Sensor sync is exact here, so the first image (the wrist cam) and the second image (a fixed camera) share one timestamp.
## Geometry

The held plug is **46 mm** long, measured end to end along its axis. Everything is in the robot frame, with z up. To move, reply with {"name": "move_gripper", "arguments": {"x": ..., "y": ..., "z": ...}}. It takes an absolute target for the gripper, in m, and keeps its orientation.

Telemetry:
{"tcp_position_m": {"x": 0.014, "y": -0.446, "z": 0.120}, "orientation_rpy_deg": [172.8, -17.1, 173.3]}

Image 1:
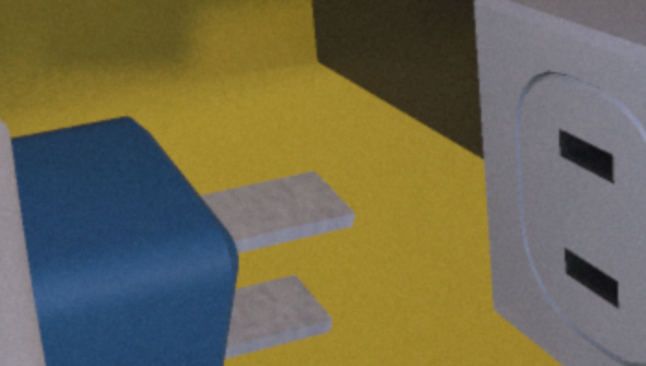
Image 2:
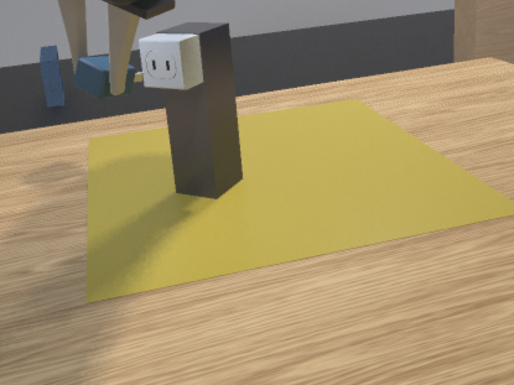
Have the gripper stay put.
{"name": "move_gripper", "arguments": {"x": 0.014, "y": -0.446, "z": 0.120}}
